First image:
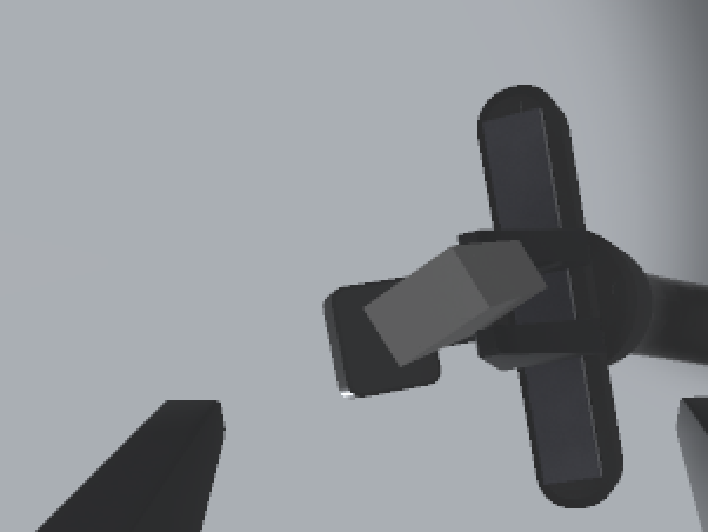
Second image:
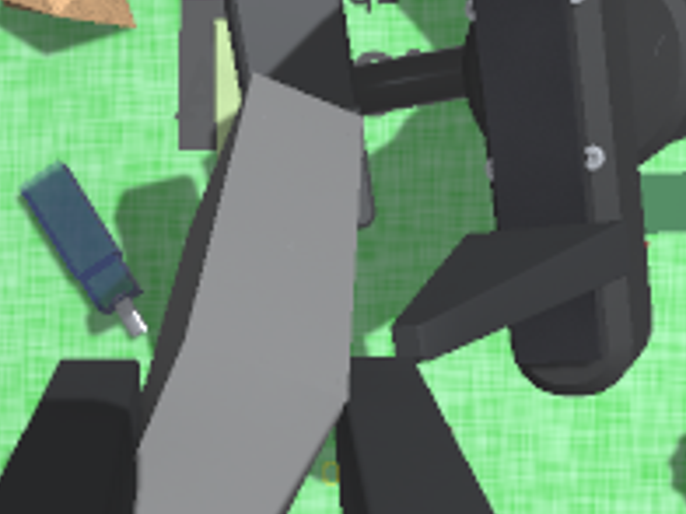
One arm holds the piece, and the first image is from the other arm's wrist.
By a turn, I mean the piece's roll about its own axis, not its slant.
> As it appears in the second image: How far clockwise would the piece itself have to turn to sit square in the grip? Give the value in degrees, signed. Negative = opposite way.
-21
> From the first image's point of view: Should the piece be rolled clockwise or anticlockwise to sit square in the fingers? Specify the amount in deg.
clockwise, 21 degrees
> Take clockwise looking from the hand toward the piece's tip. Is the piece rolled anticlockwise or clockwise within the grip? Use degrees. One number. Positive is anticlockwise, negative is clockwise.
-21
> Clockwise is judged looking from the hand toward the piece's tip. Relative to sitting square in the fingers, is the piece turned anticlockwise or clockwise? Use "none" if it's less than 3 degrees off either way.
clockwise
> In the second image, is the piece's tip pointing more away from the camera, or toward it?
away
